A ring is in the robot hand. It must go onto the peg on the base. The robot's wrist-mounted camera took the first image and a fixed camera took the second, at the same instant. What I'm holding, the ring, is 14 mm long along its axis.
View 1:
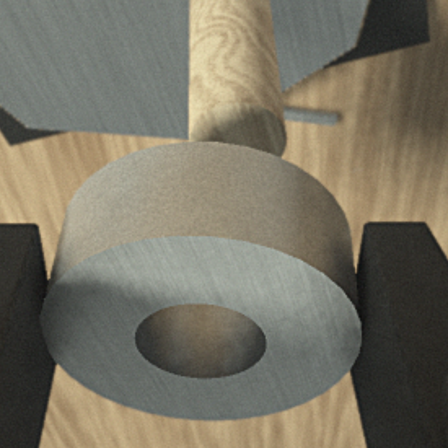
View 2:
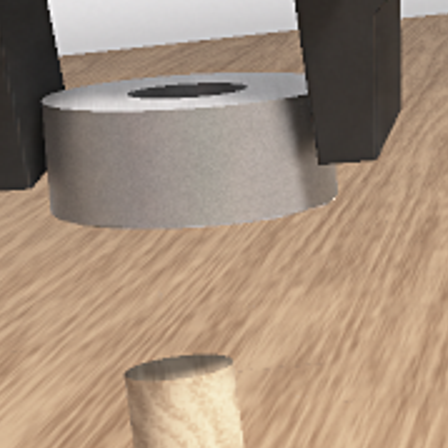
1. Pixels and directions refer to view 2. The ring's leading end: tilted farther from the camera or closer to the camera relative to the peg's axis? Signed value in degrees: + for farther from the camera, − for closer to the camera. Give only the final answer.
1
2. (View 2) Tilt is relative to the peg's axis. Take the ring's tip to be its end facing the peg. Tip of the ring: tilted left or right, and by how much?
Left by 3°
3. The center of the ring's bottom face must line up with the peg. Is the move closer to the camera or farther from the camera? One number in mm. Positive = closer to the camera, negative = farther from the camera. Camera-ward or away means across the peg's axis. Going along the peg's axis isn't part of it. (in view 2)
-1.5
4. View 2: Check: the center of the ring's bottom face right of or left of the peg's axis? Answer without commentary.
right
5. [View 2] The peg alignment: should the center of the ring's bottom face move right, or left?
left
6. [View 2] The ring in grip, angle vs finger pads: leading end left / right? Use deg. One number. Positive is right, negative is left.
-3
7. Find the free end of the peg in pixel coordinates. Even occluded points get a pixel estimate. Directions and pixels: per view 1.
[238, 142]
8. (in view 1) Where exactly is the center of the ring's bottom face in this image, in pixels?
[206, 251]
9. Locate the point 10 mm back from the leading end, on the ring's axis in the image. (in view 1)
[202, 314]
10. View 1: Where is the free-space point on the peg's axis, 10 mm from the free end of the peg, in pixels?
[240, 190]
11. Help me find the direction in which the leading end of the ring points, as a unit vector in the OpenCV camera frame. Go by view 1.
[0.04, -0.76, 0.65]
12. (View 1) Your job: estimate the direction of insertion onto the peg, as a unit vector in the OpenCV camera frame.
[-0.02, -0.76, 0.65]
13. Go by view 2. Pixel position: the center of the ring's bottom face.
[194, 203]
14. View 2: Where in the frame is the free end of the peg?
[178, 367]
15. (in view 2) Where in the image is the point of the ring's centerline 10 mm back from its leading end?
[189, 123]
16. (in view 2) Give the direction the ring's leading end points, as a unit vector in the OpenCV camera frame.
[0.06, 0.95, 0.29]
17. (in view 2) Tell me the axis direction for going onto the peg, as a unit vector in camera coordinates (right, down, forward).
[0.12, 0.95, 0.27]
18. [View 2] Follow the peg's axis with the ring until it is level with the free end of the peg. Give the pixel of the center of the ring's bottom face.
[214, 365]
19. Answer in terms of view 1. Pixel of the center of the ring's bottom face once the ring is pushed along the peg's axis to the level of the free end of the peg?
[205, 142]
